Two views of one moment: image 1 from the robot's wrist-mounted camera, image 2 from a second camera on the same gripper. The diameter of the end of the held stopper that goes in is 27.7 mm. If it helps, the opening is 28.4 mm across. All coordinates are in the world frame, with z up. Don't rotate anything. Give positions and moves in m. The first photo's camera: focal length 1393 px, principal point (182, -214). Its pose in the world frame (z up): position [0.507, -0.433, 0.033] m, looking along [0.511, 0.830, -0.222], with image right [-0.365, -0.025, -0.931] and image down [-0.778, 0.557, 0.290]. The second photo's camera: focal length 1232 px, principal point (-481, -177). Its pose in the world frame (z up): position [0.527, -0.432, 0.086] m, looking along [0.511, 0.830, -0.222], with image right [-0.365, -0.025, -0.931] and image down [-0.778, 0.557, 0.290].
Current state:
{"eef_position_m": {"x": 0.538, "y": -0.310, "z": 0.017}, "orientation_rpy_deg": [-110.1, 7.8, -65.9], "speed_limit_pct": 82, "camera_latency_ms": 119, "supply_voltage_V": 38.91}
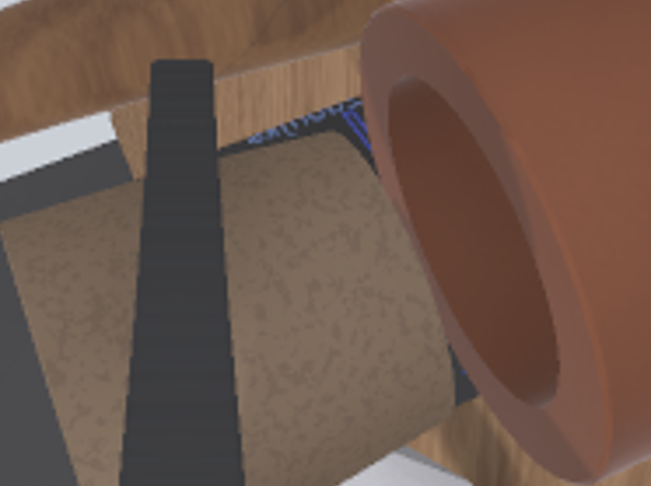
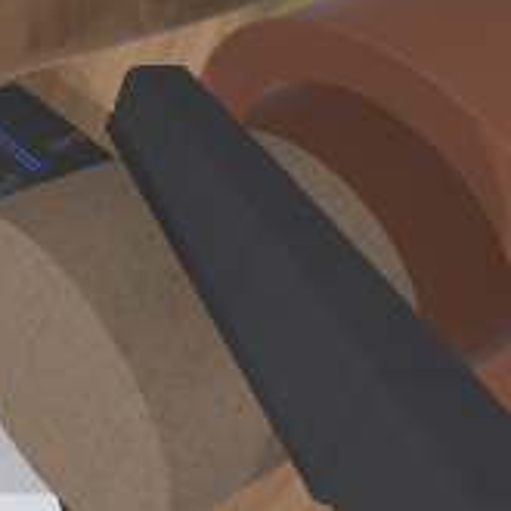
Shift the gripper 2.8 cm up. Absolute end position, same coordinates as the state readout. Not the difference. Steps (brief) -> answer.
Now at {"x": 0.538, "y": -0.310, "z": 0.017}
Move by {"x": 0.000, "y": 0.000, "z": 0.028}
x: 0.538 + 0.000 = 0.538
y: -0.310 + 0.000 = -0.310
z: 0.017 + 0.028 = 0.045
Answer: {"x": 0.538, "y": -0.310, "z": 0.045}
